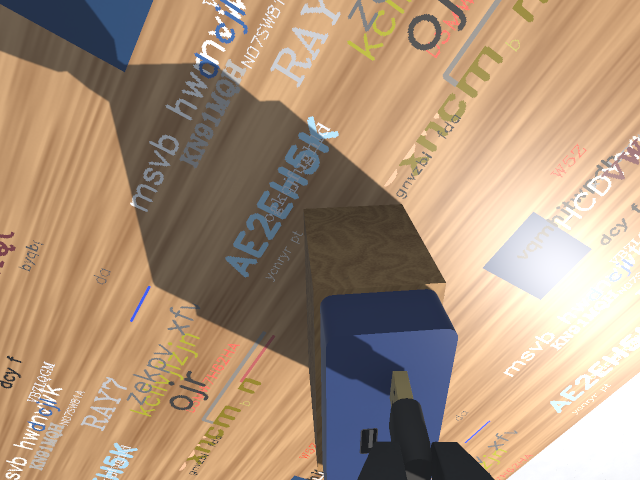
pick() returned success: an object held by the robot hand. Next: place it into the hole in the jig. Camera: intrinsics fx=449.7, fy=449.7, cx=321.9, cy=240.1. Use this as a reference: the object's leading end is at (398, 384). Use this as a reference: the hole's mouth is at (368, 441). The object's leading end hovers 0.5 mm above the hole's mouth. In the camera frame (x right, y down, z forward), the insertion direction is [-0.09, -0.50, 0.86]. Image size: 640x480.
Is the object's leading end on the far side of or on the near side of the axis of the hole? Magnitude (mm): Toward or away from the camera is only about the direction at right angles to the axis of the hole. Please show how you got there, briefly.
Tip at (398, 384), hole at (368, 441)
Gap along the axis ≈ 0.5 mm
Pushed straight in, it lands at (397, 383)
Its miss has a component of 50.1 px to the near side
Scale that way ≈ 1.99 px/mm
Offset = 50.1 / 1.99 = 25.2 mm
Final answer: 25.2 mm to the near side
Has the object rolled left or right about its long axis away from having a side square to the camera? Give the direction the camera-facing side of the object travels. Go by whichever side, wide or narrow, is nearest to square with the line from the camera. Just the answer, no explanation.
right
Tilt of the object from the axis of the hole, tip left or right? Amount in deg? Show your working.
Tip at (398, 384)
30 mm back along its center line: (416, 473)
If it were straight, that would be at (425, 475)
The difference has a component of 8.9 px left
At about 3.93 px/mm, that's 8.9 / 3.93 = 2.3 mm
Its rear end leans asin(2.3 / 30) = 4° that way, so its tip points right
Final answer: 4° right
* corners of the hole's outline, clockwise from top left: (362, 430), (377, 428), (375, 452), (360, 453)
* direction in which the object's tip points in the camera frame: [0.00, -0.47, 0.88]
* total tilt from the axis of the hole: 5°
